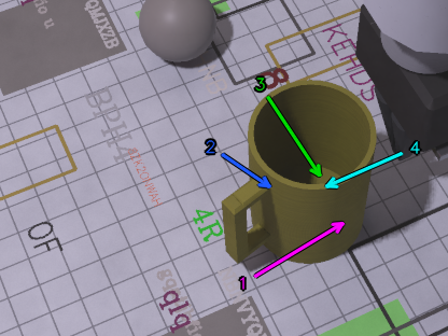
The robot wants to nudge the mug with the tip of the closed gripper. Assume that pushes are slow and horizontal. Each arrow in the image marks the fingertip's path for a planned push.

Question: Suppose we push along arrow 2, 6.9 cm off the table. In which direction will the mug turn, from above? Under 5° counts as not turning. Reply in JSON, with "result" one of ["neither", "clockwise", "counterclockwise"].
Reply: {"result": "counterclockwise"}
